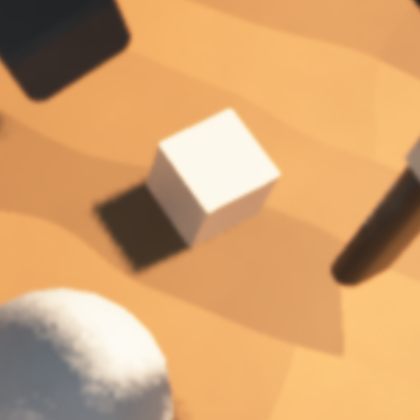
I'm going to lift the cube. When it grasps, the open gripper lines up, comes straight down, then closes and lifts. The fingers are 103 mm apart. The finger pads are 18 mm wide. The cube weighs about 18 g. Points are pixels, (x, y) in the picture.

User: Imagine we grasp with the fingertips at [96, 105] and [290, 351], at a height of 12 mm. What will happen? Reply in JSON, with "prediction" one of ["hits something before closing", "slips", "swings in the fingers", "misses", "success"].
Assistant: {"prediction": "success"}
